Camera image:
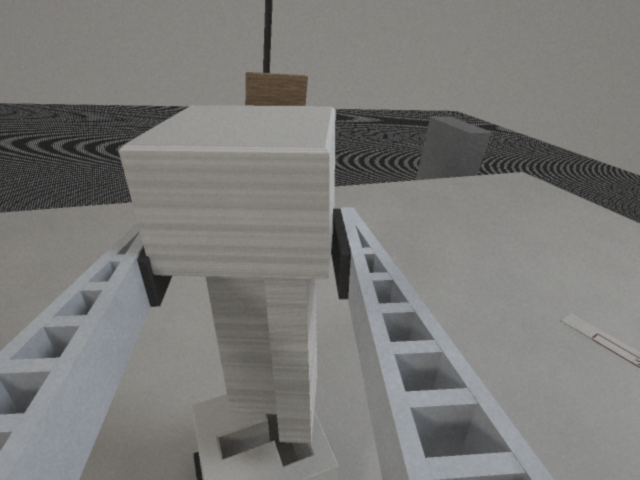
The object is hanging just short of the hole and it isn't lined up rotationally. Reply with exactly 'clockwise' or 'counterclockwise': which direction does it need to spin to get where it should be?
counterclockwise
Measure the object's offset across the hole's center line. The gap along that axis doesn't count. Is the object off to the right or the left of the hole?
It's off to the right.
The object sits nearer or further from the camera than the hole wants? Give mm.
Further, 1.2 mm.
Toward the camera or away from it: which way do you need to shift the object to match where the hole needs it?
Toward
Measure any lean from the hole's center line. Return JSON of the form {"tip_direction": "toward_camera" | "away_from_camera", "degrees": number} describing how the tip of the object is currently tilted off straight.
{"tip_direction": "toward_camera", "degrees": 3}
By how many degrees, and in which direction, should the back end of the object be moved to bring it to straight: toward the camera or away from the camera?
3°, toward the camera
